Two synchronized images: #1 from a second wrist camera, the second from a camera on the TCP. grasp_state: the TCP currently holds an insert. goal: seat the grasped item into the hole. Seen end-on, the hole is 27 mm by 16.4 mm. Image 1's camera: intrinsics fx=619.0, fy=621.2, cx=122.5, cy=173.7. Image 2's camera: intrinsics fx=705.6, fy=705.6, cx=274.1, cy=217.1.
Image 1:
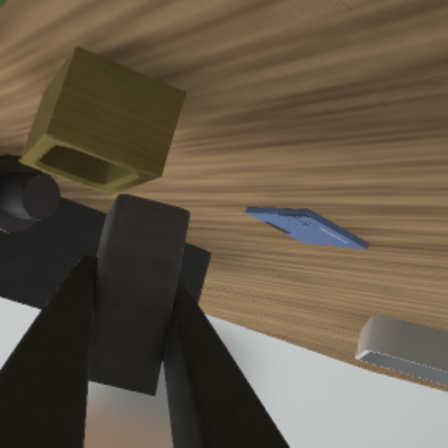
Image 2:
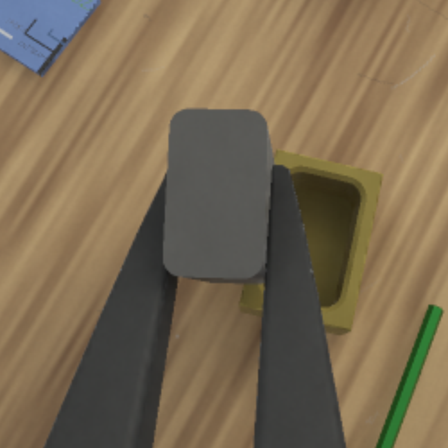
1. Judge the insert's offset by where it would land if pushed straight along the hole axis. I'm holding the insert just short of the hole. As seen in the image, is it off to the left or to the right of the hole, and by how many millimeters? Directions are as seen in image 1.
To the right, 15.5 mm
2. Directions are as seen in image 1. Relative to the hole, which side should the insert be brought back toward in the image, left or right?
Left
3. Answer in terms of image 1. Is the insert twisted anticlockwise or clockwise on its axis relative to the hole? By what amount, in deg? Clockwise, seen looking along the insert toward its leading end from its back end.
11° anticlockwise
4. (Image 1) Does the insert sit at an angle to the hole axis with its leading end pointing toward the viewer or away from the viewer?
Away
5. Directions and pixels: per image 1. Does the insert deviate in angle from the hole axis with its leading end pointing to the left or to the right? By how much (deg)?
4° left
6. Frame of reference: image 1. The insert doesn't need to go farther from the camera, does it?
No, it doesn't.
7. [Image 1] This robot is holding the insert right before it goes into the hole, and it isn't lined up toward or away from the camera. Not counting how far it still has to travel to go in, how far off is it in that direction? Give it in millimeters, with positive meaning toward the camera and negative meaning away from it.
-3.1 mm
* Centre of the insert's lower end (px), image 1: (145, 215)
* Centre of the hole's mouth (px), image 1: (82, 169)
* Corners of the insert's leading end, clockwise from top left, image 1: (119, 191), (194, 210), (166, 235), (104, 220)
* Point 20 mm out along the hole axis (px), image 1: (52, 261)
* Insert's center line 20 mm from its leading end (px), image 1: (125, 309)
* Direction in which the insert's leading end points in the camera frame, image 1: [0.22, -0.93, 0.31]
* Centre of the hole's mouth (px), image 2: (312, 237)
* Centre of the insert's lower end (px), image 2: (236, 219)
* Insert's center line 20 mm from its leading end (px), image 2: (226, 205)
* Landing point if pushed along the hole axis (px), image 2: (237, 223)
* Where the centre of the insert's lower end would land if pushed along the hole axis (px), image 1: (151, 194)
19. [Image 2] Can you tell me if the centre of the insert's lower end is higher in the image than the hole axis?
Yes
